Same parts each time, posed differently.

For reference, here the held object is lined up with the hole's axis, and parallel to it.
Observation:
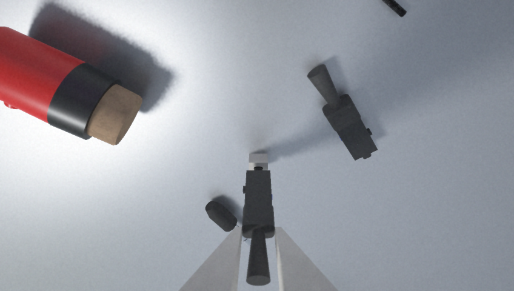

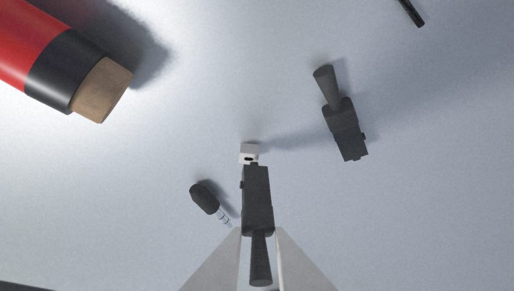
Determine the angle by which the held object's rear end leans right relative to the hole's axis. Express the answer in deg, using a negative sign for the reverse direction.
+4.1
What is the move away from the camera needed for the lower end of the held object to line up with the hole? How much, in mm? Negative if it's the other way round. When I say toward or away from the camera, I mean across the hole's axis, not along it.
0
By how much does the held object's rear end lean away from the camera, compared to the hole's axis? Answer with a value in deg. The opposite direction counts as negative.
+0.8

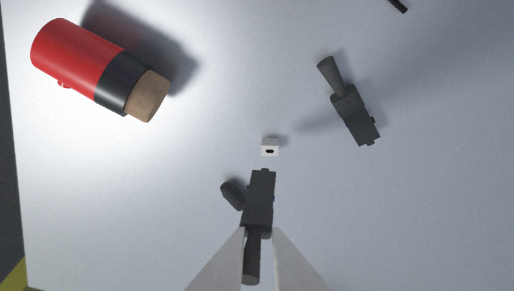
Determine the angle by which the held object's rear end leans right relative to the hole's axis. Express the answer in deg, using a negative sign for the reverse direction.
-4.0
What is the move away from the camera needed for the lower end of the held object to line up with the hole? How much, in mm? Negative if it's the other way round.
+1
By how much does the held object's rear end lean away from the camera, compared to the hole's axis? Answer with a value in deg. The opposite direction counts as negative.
+0.1

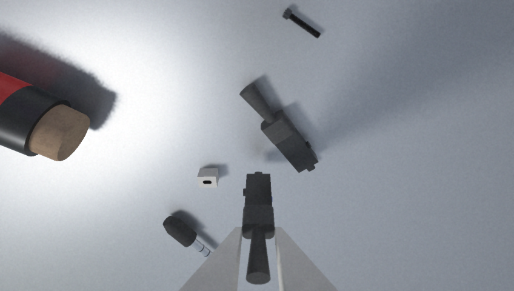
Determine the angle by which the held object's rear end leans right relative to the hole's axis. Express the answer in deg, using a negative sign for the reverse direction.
0.0
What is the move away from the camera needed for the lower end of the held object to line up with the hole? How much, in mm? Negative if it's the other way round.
+13
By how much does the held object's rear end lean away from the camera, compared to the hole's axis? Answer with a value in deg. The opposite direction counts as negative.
0.0

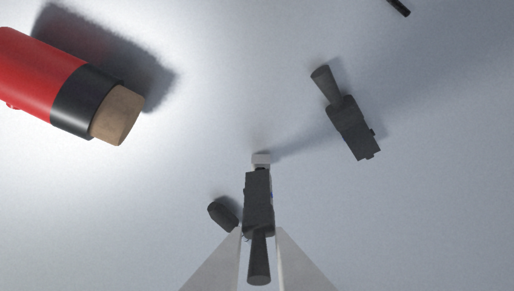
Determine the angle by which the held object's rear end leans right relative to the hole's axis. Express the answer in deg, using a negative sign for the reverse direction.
0.0
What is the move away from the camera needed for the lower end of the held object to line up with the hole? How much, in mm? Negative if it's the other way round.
0
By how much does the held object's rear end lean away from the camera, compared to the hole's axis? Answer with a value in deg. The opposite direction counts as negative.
0.0

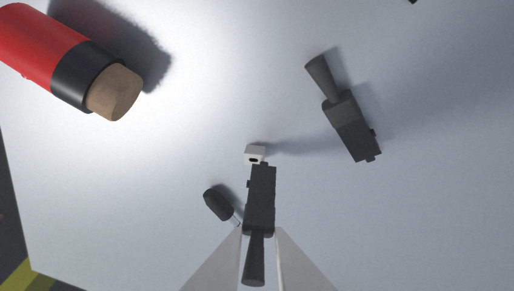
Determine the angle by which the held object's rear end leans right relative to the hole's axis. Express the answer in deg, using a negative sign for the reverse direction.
+5.7
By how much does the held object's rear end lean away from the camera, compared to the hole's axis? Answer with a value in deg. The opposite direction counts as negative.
+6.1

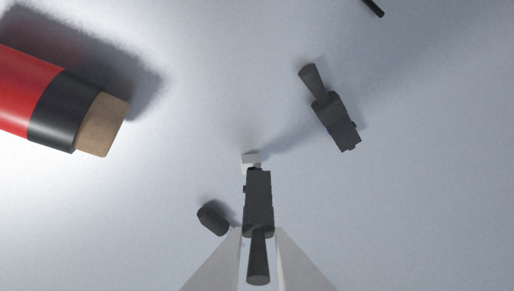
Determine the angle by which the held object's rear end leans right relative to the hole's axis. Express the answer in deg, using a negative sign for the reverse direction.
-9.4
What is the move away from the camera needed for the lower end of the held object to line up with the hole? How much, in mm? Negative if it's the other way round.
0

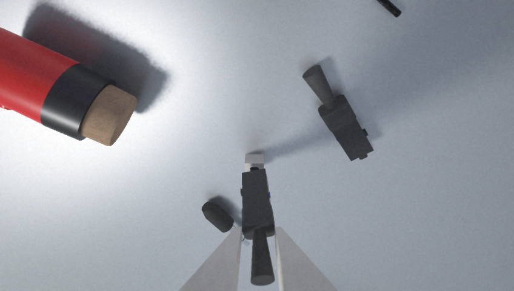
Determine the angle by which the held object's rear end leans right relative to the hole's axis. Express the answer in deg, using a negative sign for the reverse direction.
+3.7
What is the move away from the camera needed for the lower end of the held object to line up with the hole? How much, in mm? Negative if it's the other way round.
0
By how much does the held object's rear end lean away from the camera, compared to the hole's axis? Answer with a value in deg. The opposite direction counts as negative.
-0.2
